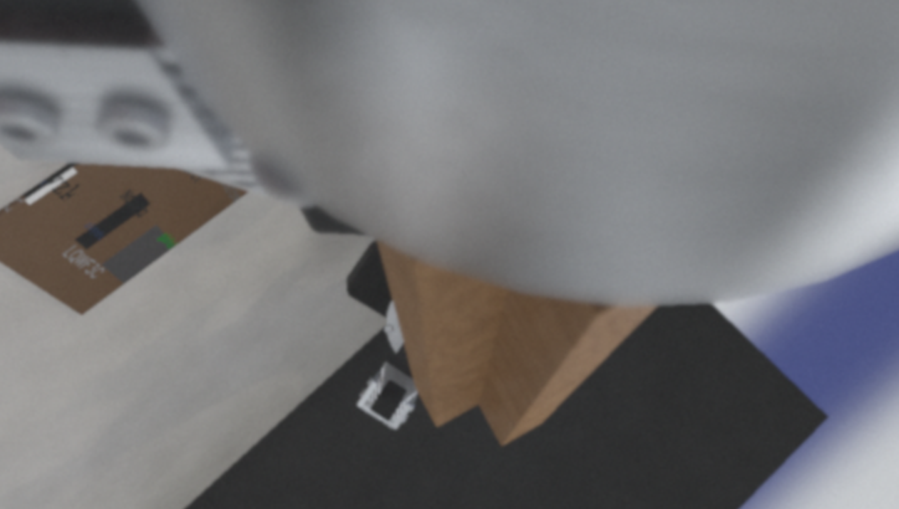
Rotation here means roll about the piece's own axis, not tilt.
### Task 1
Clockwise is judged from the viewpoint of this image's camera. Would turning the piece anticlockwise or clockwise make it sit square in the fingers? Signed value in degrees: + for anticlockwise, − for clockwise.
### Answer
-31
